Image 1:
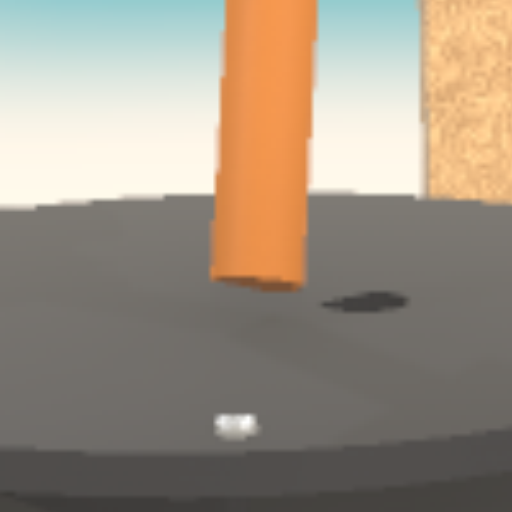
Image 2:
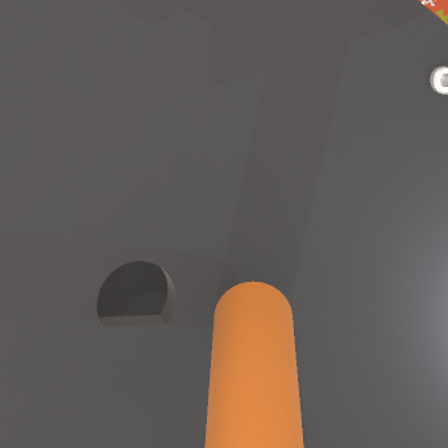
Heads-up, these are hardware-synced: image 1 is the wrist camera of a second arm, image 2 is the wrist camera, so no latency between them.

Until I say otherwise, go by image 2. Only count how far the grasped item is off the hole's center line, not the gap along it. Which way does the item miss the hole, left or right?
right
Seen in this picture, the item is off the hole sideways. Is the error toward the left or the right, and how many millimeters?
Toward the right, 17 mm
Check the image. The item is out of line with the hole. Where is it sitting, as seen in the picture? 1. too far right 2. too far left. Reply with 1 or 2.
1
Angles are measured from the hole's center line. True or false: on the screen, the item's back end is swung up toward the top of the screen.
False
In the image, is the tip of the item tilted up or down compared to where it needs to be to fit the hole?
up
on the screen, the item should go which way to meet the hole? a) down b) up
b
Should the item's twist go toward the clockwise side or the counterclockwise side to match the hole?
clockwise
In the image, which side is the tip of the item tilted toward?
Right
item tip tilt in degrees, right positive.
18
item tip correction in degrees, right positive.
-18
